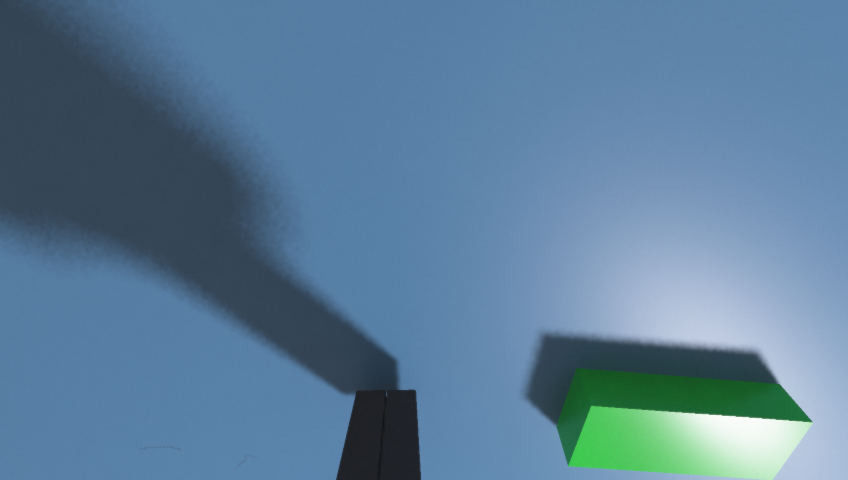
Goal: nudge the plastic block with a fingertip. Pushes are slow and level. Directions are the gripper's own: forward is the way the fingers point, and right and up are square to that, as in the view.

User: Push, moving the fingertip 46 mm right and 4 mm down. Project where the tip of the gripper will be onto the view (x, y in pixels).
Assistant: (582, 417)

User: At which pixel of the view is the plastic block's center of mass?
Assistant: (675, 424)

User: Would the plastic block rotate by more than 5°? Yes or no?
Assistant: No
